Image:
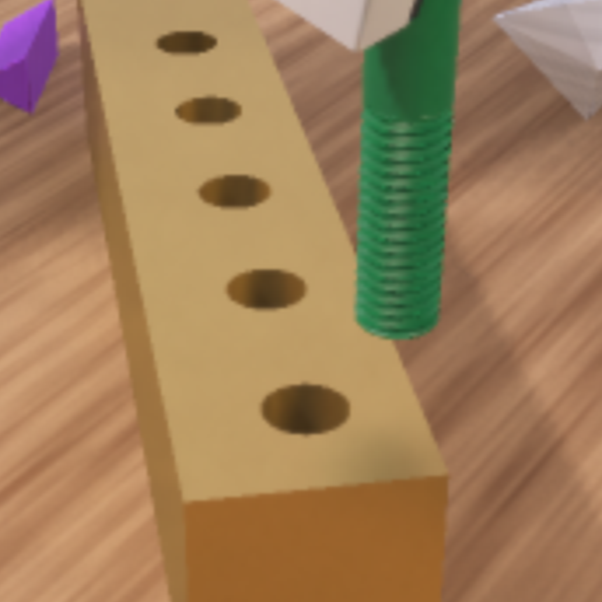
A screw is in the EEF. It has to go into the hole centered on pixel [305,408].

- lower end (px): (396, 318)
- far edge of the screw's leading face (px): (396, 296)
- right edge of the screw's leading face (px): (438, 319)
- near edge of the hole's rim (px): (303, 434)
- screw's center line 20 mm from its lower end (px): (404, 160)
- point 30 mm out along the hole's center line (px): (307, 176)
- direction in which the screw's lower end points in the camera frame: [0.00, 0.82, 0.57]
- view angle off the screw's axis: 58 degrees
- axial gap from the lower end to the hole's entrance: 10.8 mm
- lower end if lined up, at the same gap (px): (306, 329)
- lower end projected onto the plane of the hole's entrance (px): (393, 397)
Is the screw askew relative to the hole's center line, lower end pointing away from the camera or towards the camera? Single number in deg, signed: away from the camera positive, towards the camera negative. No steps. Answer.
1
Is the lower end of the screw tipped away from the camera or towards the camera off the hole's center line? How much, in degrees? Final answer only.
1 degree away
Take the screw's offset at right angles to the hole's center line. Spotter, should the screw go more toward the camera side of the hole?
Yes
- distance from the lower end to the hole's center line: 10.6 mm
